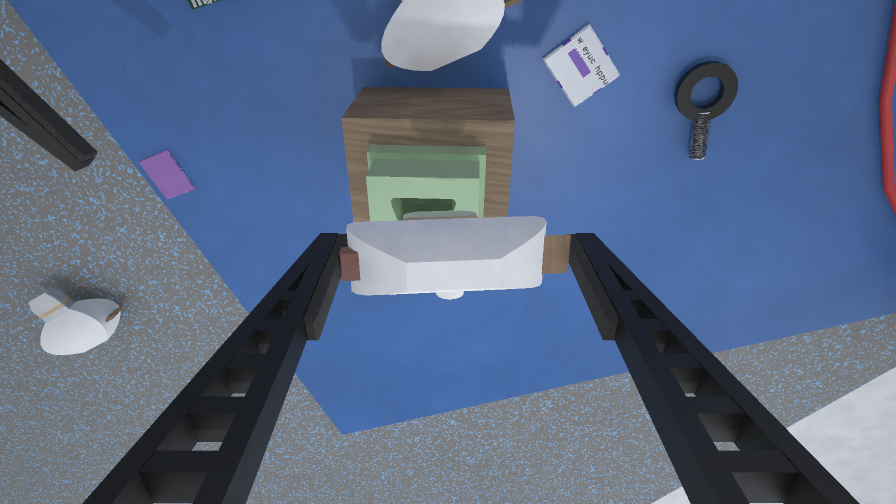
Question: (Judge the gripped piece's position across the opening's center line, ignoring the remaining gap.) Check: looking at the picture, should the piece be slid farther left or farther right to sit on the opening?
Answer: Farther left
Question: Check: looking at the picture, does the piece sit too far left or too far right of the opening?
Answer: Too far right
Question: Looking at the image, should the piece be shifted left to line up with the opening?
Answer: Yes
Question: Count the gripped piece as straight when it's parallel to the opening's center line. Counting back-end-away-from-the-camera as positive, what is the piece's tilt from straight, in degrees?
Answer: -13 degrees
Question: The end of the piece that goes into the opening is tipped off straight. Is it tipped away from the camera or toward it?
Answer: away
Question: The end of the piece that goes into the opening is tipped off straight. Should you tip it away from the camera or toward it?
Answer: toward
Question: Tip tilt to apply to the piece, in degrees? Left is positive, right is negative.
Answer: -7°
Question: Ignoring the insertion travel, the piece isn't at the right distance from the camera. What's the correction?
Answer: Move it farther from the camera.
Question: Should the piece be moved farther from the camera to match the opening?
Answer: Yes
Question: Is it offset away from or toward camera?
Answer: Toward
